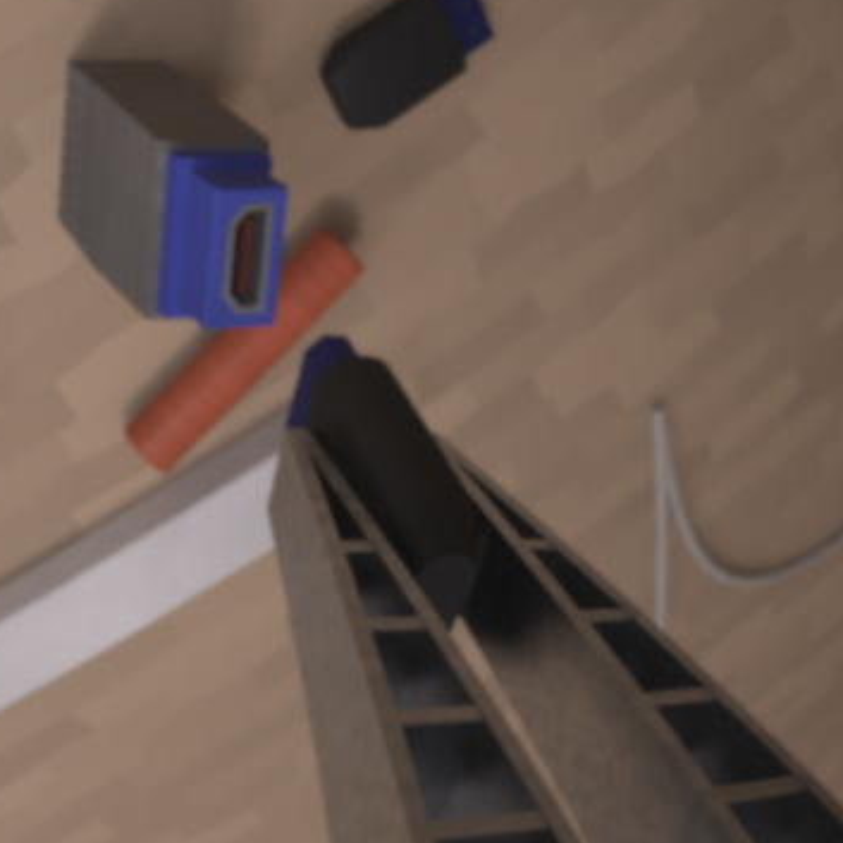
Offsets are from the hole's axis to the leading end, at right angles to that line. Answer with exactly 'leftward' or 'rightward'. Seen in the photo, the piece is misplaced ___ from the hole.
leftward

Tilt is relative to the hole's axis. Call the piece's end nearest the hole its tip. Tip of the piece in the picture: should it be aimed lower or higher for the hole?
lower

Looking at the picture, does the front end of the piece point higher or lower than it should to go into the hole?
higher

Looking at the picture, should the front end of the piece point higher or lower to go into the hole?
lower

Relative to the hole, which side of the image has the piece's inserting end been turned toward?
Right

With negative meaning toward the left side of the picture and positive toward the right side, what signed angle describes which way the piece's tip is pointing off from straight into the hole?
+7°

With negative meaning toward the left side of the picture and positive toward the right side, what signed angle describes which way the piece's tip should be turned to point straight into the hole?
-7°
